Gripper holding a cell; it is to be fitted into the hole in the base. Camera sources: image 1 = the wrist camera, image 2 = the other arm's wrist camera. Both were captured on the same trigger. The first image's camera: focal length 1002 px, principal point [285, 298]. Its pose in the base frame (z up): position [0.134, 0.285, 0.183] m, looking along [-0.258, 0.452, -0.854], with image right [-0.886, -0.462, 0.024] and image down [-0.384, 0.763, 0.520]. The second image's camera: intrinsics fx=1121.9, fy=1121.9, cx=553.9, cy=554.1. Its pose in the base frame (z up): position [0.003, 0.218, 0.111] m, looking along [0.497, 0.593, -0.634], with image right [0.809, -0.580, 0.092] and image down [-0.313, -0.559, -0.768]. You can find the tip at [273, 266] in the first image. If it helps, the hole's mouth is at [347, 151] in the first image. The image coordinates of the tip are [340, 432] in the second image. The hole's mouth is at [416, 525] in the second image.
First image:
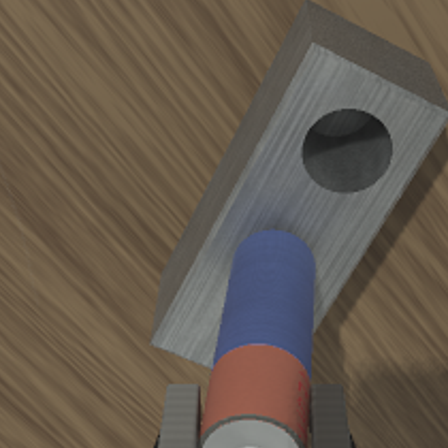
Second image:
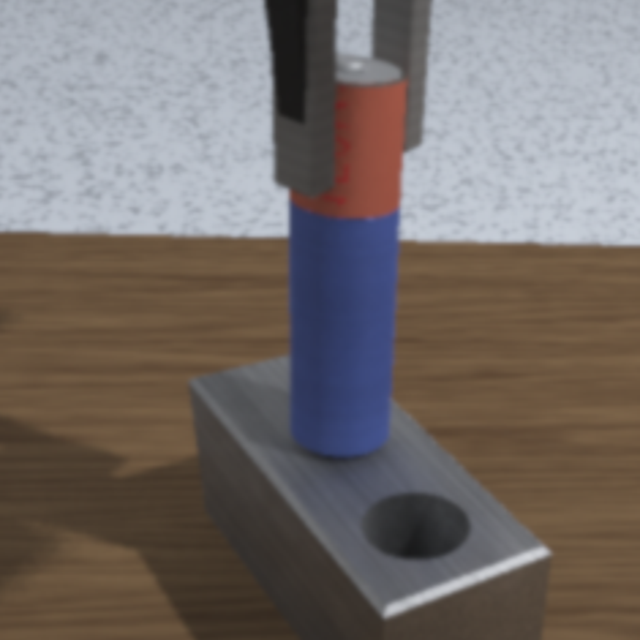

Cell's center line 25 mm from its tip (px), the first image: [266, 327]
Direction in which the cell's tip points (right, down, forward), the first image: [0.05, -0.52, 0.86]
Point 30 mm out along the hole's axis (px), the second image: [418, 373]
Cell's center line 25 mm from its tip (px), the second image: [342, 308]
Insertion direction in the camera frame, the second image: [-0.09, 0.77, 0.63]
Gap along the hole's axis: 0.07 cm
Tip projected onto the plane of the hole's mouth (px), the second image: [340, 435]
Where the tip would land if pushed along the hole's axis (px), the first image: [273, 264]
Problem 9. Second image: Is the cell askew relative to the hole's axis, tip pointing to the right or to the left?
Left
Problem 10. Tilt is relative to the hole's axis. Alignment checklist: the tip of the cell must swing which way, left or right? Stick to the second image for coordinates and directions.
right
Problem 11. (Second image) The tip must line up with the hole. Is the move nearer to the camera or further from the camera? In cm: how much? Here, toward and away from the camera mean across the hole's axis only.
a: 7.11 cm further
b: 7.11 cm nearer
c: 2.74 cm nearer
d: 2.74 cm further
c
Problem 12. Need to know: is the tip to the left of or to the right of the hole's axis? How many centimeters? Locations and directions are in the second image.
1.33 cm left
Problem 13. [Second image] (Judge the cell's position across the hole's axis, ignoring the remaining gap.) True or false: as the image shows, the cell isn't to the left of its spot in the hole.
False
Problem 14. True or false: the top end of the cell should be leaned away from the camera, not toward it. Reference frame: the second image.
False
